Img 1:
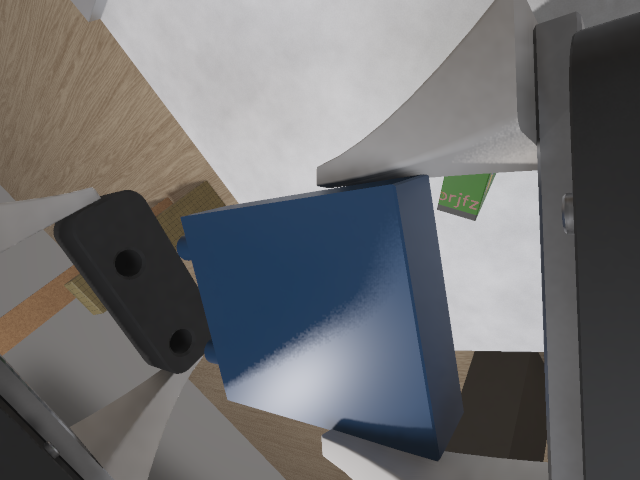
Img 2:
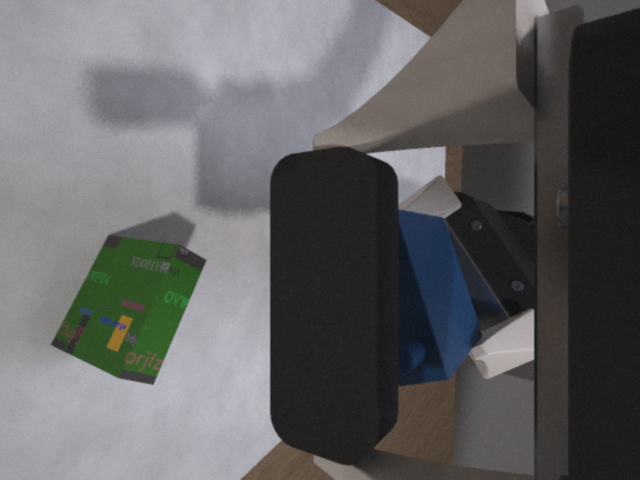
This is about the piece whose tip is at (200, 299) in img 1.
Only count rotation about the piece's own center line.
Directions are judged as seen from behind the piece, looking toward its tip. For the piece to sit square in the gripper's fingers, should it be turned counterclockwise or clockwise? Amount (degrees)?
clockwise, 14.9°
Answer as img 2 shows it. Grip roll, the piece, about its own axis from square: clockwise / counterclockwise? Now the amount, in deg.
clockwise, 14.9°
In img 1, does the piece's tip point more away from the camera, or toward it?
away
